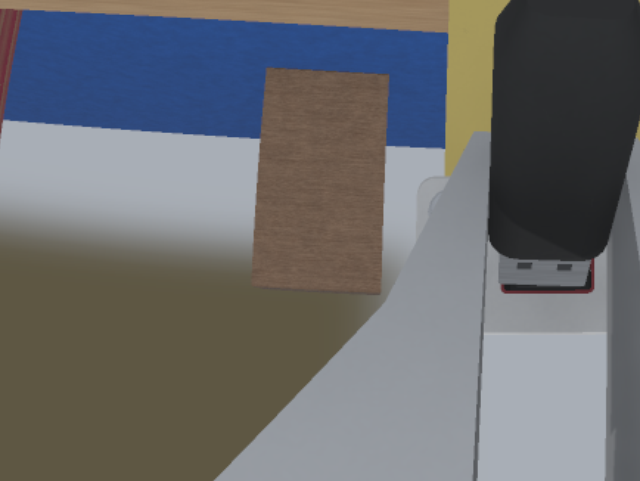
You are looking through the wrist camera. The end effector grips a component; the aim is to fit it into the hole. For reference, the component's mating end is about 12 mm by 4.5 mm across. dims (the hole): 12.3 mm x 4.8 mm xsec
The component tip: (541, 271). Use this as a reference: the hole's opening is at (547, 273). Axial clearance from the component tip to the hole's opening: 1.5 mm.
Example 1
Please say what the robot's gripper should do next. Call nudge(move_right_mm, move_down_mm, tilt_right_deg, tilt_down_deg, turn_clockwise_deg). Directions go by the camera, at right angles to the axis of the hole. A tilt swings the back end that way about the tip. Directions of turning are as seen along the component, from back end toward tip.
nudge(0.7, 0.2, -6, 25, -1)
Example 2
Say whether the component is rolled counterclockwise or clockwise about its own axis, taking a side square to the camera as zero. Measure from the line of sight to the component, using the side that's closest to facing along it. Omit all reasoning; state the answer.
counterclockwise
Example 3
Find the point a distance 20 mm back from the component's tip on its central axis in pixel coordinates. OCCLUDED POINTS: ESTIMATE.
(553, 192)
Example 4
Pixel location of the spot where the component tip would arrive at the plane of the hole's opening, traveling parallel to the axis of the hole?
(542, 272)
